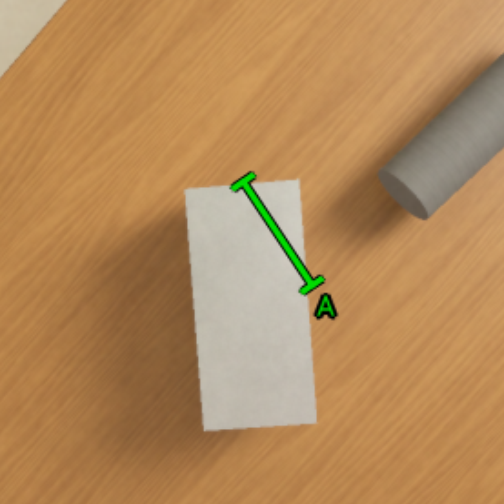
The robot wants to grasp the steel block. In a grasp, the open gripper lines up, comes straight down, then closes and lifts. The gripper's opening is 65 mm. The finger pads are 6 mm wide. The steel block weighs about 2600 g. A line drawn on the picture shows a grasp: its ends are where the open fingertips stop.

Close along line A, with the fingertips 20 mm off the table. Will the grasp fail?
Yes.
